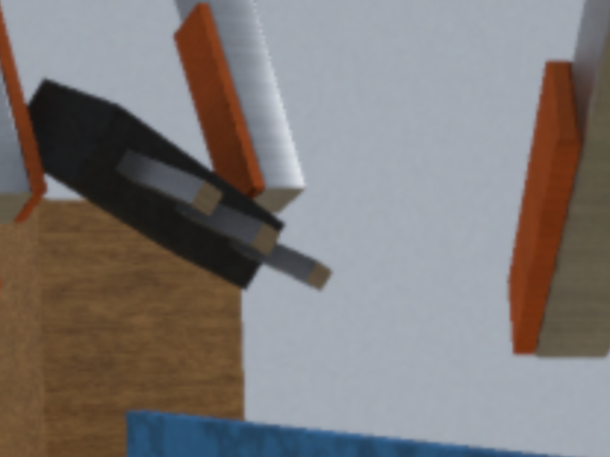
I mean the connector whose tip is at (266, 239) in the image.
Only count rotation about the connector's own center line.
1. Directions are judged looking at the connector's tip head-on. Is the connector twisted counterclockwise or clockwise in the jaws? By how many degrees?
Clockwise, 31°
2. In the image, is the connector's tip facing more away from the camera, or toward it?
Toward
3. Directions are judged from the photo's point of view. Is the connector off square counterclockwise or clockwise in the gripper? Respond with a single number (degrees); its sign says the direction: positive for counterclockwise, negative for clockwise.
-31
